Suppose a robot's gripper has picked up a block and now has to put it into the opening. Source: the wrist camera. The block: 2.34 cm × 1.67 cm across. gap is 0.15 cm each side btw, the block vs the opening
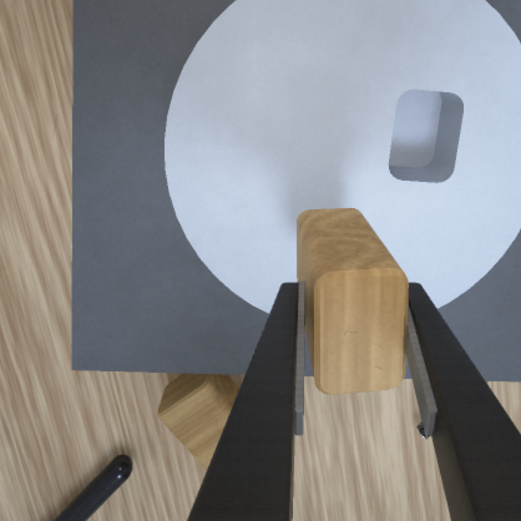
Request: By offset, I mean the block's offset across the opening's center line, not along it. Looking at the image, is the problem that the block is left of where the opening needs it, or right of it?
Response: It's left of it.
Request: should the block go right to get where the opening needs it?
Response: yes
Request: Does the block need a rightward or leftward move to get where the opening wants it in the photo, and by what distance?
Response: Rightward, 30 mm
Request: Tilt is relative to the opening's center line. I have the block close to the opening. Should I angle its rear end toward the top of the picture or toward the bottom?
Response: Bottom
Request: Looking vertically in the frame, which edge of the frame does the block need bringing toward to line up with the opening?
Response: The top edge
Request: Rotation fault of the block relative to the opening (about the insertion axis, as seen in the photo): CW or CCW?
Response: CCW
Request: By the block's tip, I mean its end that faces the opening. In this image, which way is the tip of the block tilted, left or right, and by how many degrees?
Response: Left, 2 degrees
